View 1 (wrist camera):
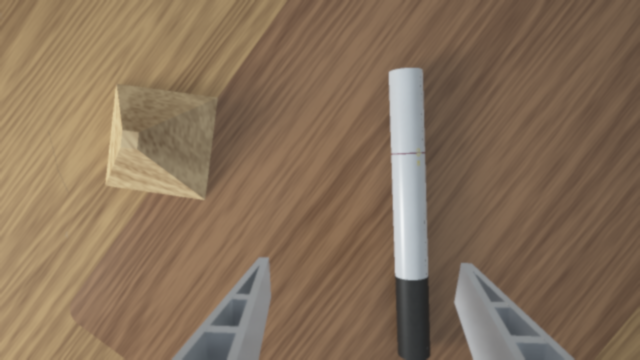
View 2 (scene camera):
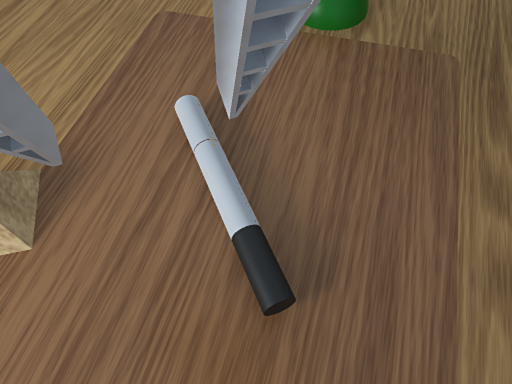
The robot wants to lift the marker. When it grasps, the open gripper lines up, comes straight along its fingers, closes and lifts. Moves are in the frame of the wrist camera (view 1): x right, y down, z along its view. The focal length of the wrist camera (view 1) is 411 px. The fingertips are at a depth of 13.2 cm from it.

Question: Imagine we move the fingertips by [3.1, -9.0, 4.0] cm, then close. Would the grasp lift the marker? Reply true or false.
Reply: false
